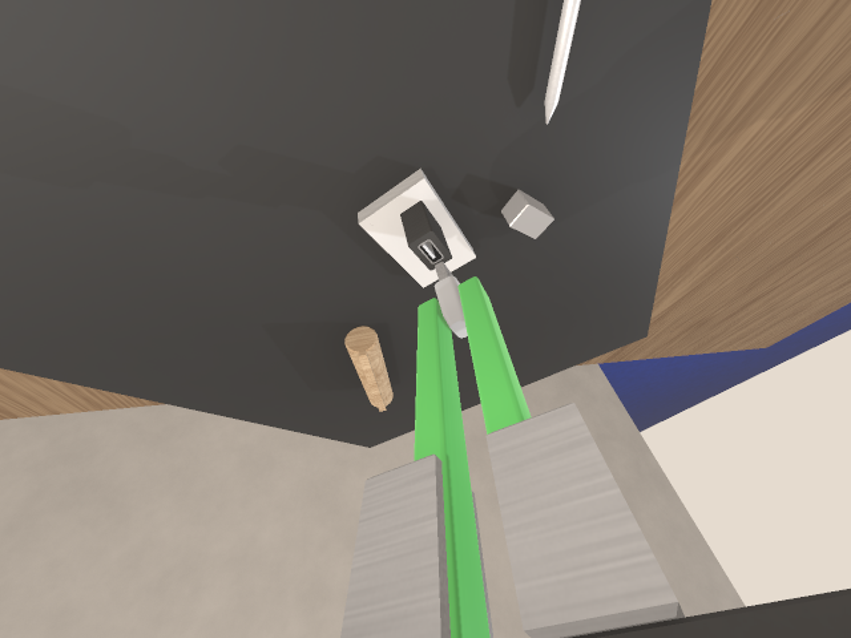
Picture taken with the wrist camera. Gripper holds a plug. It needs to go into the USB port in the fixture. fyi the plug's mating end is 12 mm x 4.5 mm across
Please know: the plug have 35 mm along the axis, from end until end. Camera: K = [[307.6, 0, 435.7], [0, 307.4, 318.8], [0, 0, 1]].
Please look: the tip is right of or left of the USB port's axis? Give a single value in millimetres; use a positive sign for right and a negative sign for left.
2.9
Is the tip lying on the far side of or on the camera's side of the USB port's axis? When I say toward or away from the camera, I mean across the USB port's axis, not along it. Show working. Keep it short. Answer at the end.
Tip at (443, 270), USB port at (431, 252)
Gap along the axis ≈ 1.7 mm
Pushed straight in, it lands at (443, 268)
Its miss has a component of 18.8 px away from the camera
Scale that way ≈ 1.57 px/mm
Offset = 18.8 / 1.57 = 12.0 mm
Answer: Far side
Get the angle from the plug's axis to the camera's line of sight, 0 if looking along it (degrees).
46
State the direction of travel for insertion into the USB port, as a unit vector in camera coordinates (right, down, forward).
[-0.22, -0.78, 0.59]
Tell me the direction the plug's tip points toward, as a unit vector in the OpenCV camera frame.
[-0.22, -0.78, 0.59]
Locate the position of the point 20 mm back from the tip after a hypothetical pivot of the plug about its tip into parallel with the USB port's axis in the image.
(454, 301)
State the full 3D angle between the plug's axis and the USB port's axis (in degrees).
0
